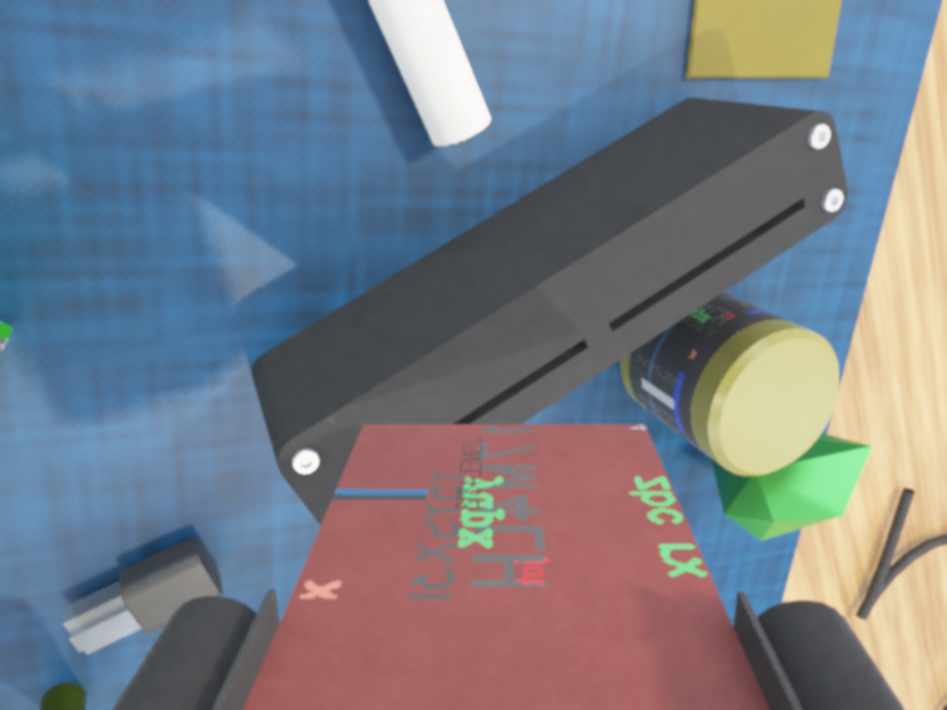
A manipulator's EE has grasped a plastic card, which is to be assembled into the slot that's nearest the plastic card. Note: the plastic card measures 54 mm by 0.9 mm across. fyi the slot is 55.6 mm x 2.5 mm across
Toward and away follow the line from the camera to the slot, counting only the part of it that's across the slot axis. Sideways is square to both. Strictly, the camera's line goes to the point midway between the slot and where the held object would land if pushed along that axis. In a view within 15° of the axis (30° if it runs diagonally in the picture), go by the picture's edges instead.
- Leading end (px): (502, 426)
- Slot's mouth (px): (481, 411)
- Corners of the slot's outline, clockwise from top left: (367, 478), (584, 338), (588, 347), (373, 486)
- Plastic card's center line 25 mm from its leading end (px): (503, 490)
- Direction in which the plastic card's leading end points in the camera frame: [0.03, -0.31, 0.95]
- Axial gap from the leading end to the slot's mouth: 16.8 mm
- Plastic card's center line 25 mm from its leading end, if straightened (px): (563, 493)
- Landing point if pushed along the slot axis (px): (471, 391)

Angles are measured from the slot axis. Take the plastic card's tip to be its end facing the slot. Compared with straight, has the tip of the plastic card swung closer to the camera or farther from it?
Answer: farther

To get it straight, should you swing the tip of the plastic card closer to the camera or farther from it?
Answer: closer

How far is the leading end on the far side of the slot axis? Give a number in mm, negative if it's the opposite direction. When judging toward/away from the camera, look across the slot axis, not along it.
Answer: -5.5

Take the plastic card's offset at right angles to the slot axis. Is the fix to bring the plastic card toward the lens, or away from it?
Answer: Away from the lens, 5.5 mm.

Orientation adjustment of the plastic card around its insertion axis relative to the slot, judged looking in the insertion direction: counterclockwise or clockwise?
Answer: counterclockwise

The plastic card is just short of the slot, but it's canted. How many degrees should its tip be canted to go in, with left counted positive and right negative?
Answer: +16°
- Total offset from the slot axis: 5.6 mm
